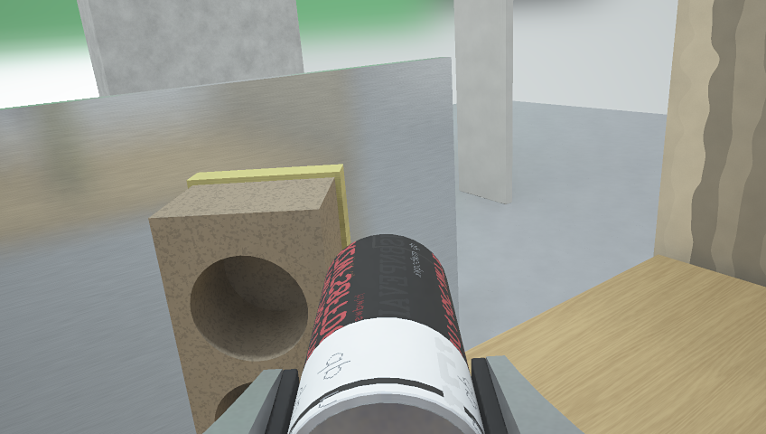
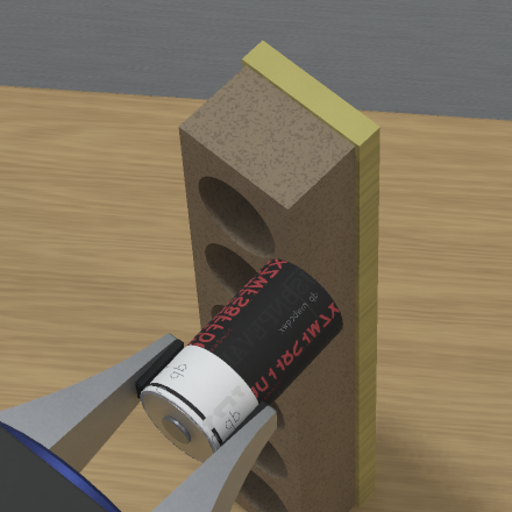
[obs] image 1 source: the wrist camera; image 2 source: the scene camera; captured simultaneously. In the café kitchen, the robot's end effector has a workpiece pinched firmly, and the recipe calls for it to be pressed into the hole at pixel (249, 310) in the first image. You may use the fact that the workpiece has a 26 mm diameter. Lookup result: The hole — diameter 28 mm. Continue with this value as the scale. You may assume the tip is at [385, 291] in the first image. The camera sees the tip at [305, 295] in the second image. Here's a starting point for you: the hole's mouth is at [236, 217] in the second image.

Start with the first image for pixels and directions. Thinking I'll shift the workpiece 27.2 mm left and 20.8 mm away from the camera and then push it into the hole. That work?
Not yet. Tilt the workpiece's back end 2° left, pivoting on its tip. Then make that move, and push it straight in.
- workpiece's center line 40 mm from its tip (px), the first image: [386, 425]
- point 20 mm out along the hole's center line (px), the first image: [220, 360]
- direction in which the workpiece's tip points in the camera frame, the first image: [0.00, -0.32, 0.95]
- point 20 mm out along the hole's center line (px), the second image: [185, 265]
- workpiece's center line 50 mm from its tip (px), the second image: [178, 428]
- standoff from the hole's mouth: 9.3 mm
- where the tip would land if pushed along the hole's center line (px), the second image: [329, 272]
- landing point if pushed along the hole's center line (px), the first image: [387, 271]

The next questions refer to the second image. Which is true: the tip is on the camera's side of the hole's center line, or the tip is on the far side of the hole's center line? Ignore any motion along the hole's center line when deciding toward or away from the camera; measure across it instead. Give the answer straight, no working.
camera's side

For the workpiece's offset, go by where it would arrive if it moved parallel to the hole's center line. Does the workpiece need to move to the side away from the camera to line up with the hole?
Yes
